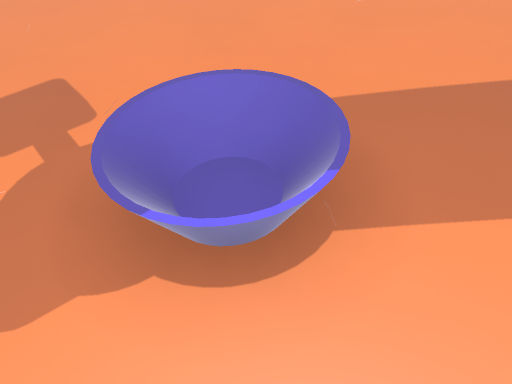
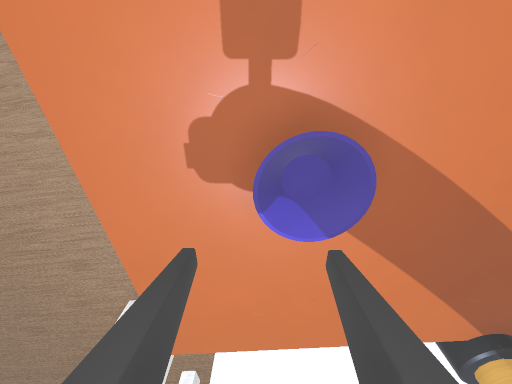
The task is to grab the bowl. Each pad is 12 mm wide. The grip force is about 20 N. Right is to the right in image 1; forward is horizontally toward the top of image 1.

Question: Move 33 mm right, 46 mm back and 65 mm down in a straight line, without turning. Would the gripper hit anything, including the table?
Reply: No.
